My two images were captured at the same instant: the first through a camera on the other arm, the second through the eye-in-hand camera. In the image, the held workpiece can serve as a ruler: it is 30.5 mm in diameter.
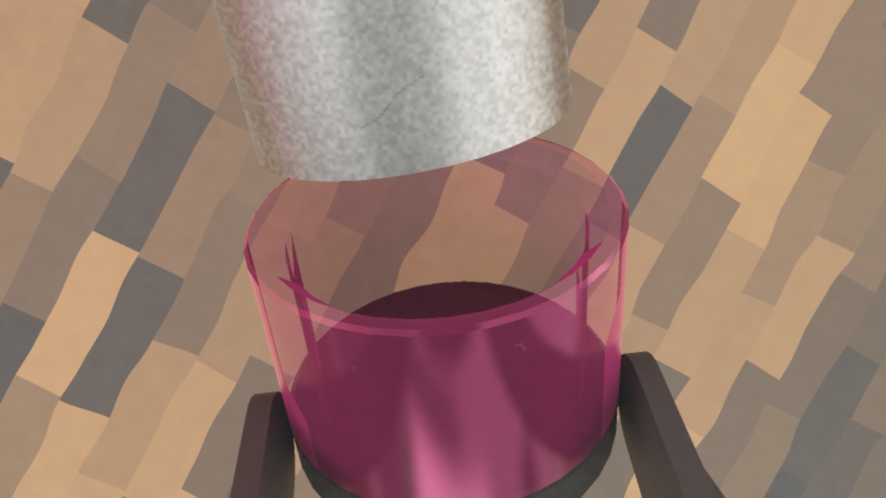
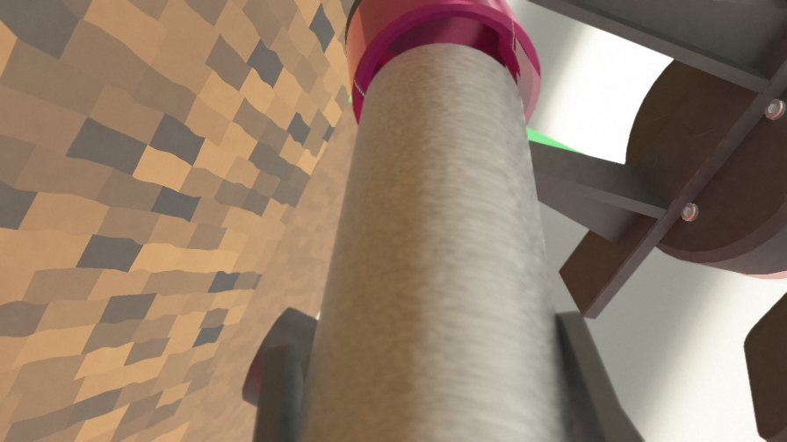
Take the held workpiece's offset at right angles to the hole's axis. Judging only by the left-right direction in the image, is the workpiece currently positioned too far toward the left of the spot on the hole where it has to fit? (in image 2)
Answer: Yes
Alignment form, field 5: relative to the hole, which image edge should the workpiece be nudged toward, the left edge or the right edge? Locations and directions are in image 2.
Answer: Right edge
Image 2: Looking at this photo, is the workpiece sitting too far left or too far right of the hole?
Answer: It's sitting too far left.
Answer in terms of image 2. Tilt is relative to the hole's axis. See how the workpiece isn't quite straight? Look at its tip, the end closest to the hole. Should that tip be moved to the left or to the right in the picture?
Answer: Left
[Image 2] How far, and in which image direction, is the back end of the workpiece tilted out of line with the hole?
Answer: 9.6° to the left
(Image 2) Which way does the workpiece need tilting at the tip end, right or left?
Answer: Left
